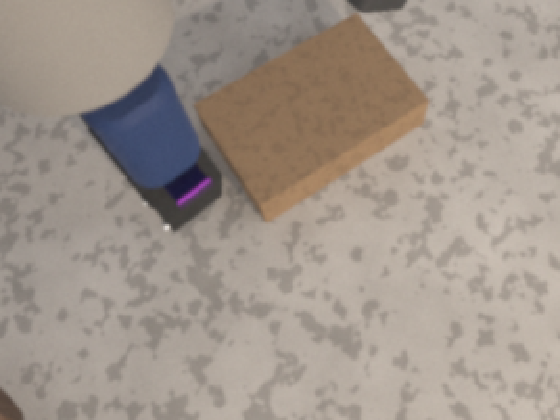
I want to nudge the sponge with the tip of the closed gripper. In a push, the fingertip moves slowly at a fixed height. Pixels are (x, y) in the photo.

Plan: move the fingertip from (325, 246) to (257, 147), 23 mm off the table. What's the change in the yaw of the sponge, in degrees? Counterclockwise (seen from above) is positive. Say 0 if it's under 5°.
-27
